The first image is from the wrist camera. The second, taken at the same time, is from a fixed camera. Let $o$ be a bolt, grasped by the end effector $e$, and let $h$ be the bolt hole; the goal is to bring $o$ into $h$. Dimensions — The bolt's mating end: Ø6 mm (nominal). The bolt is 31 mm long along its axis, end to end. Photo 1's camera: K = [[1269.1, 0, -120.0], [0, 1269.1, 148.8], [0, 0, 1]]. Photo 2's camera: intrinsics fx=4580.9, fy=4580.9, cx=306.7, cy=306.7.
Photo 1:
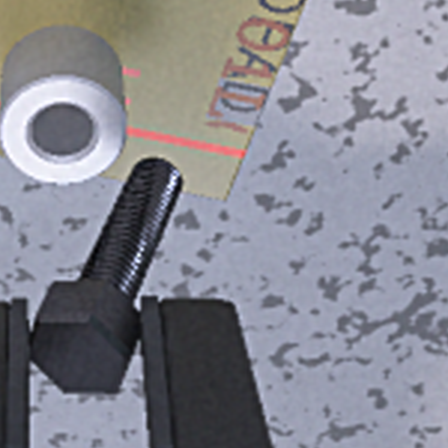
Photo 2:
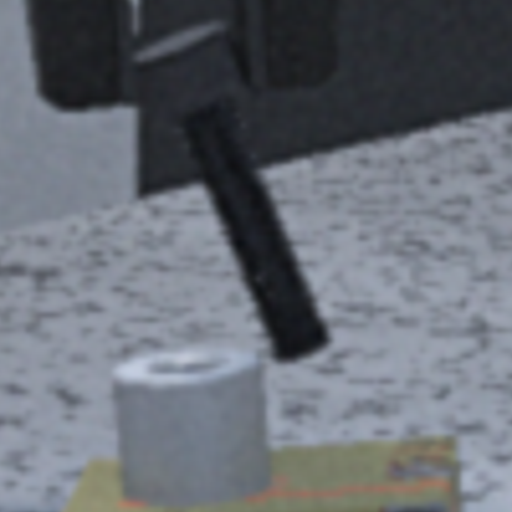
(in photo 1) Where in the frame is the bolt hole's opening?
(62, 133)
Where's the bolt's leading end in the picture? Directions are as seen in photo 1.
(156, 178)
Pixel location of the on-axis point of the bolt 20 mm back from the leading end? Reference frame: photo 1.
(107, 286)
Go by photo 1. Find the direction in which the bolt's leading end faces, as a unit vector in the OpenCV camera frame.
[0.40, -0.51, 0.76]
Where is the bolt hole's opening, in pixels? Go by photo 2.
(186, 365)
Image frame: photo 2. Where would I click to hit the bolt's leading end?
(304, 352)
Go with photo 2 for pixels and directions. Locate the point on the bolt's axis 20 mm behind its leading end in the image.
(221, 153)
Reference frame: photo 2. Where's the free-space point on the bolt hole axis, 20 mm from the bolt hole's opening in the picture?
(167, 152)
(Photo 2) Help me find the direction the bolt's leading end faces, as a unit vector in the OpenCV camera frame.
[0.38, 0.90, 0.20]
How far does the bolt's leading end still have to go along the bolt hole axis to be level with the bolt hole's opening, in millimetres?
1.0 mm
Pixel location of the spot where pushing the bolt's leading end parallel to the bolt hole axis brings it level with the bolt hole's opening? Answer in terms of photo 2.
(305, 362)
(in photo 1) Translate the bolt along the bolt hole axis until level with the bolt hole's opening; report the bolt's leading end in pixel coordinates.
(156, 173)
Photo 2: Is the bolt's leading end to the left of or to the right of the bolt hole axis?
right
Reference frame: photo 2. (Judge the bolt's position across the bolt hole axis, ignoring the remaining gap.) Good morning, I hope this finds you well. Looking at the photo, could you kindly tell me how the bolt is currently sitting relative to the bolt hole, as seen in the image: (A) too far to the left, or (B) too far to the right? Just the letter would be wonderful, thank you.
B
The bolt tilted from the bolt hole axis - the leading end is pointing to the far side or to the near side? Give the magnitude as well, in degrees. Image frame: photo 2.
1° to the far side
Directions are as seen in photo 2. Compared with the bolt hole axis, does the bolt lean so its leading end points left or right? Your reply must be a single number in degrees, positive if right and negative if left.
17
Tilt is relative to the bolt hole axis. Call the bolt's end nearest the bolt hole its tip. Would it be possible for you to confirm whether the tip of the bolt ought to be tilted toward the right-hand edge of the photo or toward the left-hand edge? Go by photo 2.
It ought to be tilted toward the left-hand edge.
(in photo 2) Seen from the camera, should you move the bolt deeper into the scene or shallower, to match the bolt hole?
Deeper
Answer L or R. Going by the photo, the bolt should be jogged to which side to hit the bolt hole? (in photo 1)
L
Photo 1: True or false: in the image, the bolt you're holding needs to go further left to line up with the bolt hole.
True
